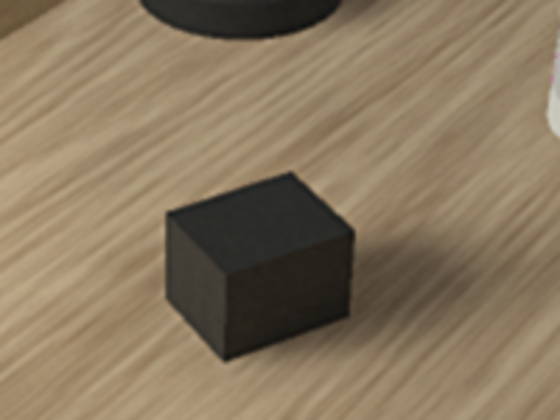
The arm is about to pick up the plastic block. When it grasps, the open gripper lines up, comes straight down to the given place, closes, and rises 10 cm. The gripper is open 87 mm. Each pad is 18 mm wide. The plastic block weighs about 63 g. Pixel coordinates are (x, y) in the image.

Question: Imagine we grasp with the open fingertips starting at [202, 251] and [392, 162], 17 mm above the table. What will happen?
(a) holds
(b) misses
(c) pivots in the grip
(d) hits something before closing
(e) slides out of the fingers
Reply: d
